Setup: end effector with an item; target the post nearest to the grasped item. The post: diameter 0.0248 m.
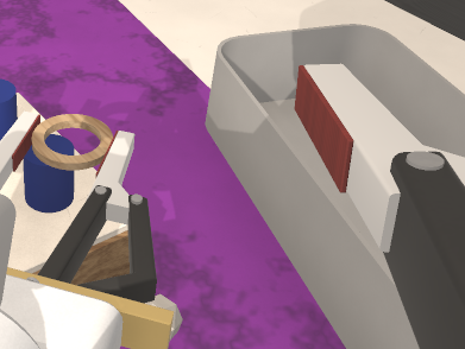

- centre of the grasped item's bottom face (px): (72, 144)
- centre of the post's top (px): (48, 149)
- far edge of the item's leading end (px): (71, 121)
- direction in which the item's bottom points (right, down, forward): [0.00, 0.78, 0.62]

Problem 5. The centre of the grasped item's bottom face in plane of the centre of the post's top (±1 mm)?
no
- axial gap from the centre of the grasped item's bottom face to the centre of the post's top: 7 mm
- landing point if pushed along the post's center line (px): (72, 156)

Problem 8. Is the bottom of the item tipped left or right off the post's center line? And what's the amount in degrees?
0°

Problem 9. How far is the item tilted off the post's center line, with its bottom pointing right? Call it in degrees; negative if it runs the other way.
0

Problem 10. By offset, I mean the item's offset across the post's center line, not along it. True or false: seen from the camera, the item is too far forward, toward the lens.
True
